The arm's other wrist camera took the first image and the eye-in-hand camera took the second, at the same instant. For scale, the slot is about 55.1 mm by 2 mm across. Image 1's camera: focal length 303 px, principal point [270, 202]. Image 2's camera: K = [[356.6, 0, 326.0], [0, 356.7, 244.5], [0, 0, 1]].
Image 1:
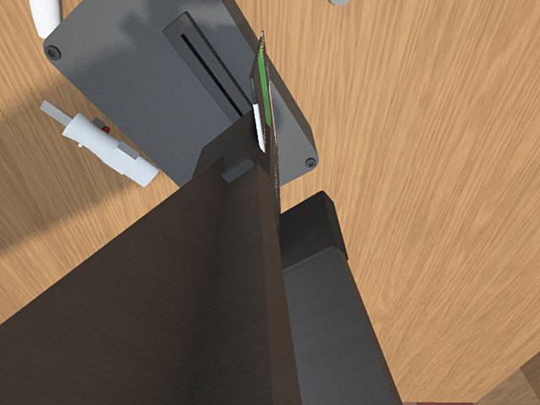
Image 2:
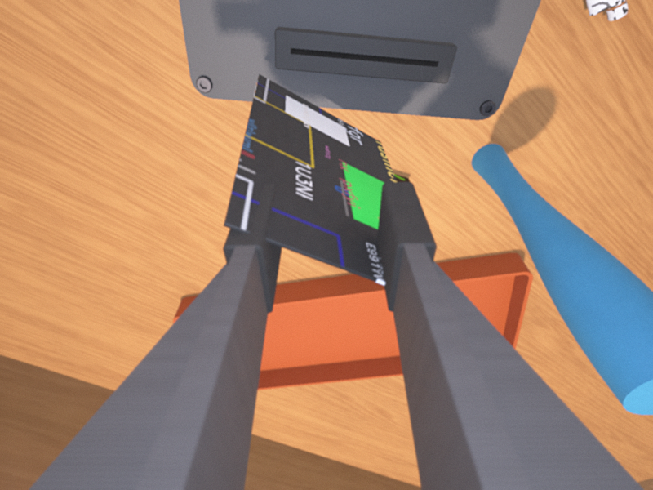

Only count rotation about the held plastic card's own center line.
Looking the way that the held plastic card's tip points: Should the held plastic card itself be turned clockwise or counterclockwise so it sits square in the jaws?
Counterclockwise
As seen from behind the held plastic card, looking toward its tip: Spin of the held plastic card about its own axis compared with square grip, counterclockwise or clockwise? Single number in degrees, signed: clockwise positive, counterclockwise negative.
31
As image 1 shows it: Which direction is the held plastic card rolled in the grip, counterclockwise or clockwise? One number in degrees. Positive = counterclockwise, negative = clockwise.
-31
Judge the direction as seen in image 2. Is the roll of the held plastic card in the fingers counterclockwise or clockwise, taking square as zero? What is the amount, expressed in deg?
Clockwise, 31°
